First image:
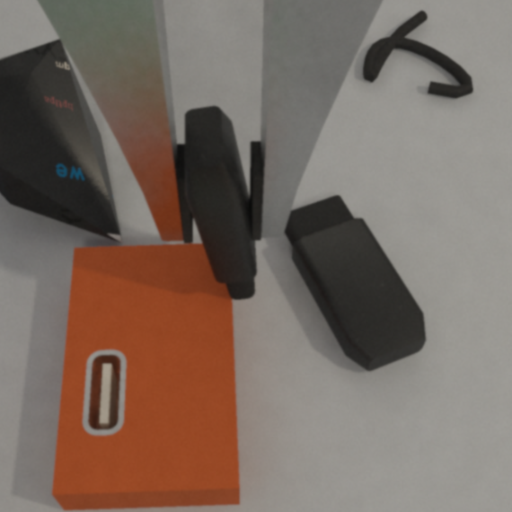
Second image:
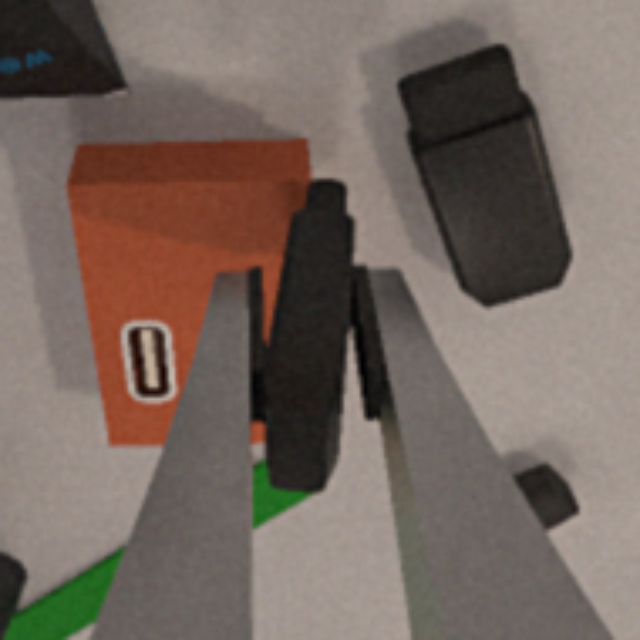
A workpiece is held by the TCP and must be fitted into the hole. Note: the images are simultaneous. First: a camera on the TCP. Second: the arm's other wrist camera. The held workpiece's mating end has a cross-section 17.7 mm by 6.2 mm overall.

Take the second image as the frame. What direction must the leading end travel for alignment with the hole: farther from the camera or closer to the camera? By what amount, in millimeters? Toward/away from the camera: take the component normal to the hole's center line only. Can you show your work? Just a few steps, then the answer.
The second image: leading end at (326, 223), hole at (149, 362)
The first image: leading end at (241, 268), hole at (104, 391)
Let g be the gap along the axis, d the offset away from the second image's camera, and s the offset to the right in the second image
s ≈ 29.9 mm
In the second image it looks -24.5 mm out along the axis: 0.71 g + 0.7 d - 0.09 s = -24.5
In the first image it looks 15.2 mm out along the axis: 0.43 g - 0.82 d - 0.37 s = 15.2
Solving: g = 0.6 mm, d = -31.7 mm
Answer: 31.7 mm farther
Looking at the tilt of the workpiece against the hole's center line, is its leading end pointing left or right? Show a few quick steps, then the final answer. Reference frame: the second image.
Leading end at (326, 223)
30 mm back along its center line: (309, 356)
If it were straight, that would be at (344, 355)
The difference has a component of 33.8 px left
At about 7.43 px/mm, that's 33.8 / 7.43 = 4.5 mm
Its tail end leans asin(4.5 / 30) = 9° that way, so its leading end points right
Answer: Right
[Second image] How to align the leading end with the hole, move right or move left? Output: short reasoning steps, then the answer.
Leading end at (326, 223), hole at (149, 362)
Gap along the axis ≈ 0.7 mm
Pushed straight in, it lands at (326, 221)
Its miss has a component of 175.6 px right
Scale that way ≈ 5.87 px/mm
Offset = 175.6 / 5.87 = 29.9 mm
Answer: Left
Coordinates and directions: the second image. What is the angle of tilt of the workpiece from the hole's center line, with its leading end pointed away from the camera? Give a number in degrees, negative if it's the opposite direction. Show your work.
Leading end at (326, 223)
30 mm back along its center line: (309, 356)
If it were straight, that would be at (344, 355)
The difference has a component of 2.5 px farther from the camera
At about 5.42 px/mm, that's 2.5 / 5.42 = 0.5 mm
Its tail end leans asin(0.5 / 30) = 1° that way, so its leading end points closer to the camera
Answer: -1
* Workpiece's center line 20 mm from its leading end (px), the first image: (227, 219)
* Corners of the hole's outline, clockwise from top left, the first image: (92, 355), (121, 354), (117, 429), (87, 430)
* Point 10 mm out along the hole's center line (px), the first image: (97, 371)
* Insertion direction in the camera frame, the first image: [0.02, 0.51, 0.86]
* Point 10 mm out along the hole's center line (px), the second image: (144, 404)
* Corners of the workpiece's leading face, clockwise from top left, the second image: (308, 176), (348, 179), (344, 267), (306, 265)
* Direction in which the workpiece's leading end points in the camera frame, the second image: [0.14, -0.59, 0.79]
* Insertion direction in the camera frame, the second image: [-0.01, -0.59, 0.81]
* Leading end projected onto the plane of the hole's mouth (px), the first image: (241, 269)
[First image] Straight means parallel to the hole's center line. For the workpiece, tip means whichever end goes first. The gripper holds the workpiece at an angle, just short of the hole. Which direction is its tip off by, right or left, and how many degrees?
Right, 9 degrees
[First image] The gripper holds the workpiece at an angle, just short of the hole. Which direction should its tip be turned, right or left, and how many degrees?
Left, 9 degrees
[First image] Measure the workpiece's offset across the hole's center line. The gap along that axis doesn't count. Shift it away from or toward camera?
Toward
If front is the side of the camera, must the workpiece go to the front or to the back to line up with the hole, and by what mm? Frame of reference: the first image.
To the front, 25.9 mm.
